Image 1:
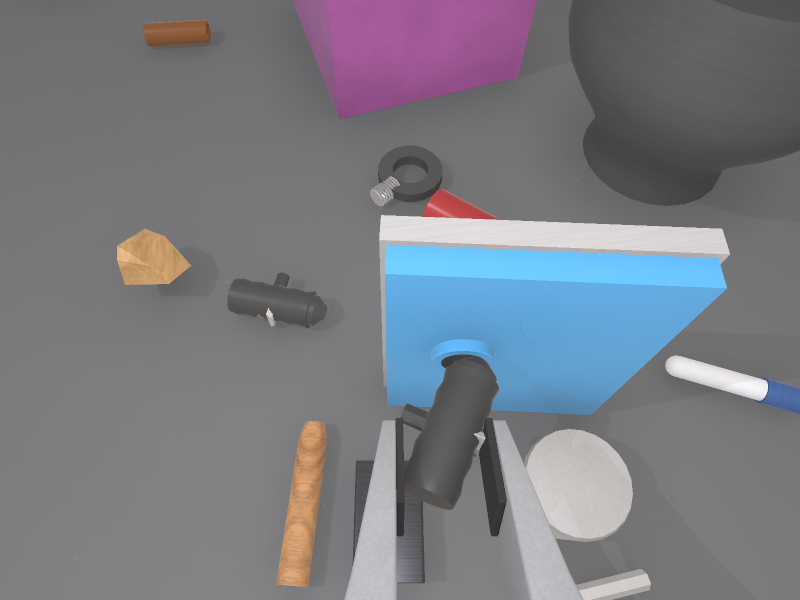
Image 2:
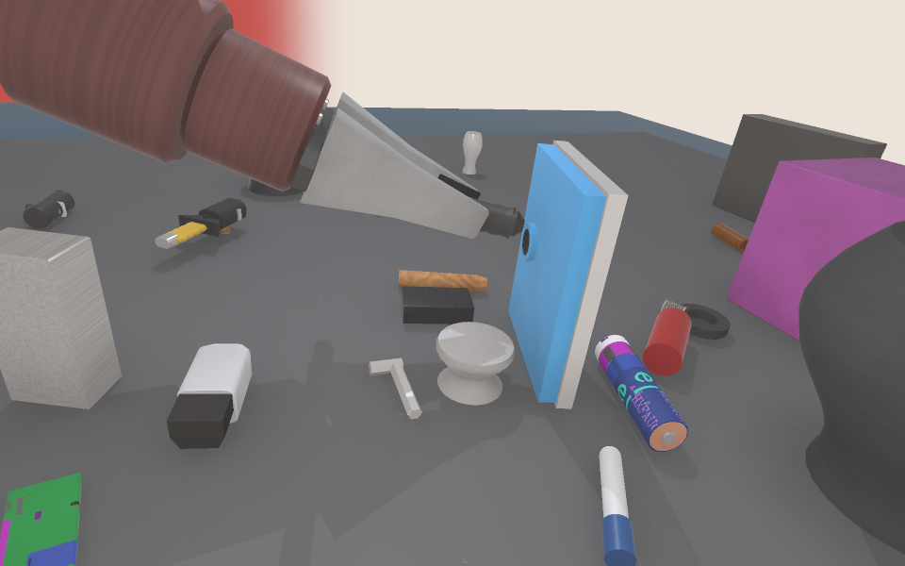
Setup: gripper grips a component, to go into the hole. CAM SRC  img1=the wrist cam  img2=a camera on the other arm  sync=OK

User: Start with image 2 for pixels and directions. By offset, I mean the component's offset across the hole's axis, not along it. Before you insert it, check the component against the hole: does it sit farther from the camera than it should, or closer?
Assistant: Closer

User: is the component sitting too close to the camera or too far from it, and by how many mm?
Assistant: too close to the camera, 6.9 mm

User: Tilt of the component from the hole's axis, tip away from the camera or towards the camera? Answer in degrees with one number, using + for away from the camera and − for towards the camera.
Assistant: -19

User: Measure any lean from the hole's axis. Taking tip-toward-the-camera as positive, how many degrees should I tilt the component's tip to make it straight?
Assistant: -19 degrees
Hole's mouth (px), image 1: (463, 363)
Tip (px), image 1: (478, 362)
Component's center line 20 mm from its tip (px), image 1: (454, 423)
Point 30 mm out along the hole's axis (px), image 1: (464, 461)
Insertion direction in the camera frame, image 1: [0.05, -0.87, 0.49]
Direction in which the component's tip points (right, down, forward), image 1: [0.40, -0.78, 0.47]
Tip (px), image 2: (523, 225)
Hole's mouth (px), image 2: (525, 242)
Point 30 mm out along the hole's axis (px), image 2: (468, 238)
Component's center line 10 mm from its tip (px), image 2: (504, 221)
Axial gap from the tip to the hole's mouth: 3.7 mm
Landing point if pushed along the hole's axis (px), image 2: (530, 226)
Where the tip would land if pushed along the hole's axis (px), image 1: (478, 350)

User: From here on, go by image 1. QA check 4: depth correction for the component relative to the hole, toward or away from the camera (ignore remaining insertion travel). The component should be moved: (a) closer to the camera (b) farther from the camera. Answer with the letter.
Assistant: b

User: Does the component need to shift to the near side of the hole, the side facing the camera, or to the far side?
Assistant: far
